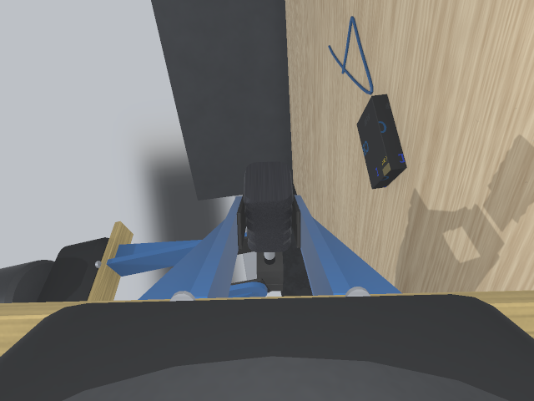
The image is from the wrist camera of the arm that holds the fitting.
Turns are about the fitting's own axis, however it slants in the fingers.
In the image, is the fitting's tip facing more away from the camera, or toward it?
Away
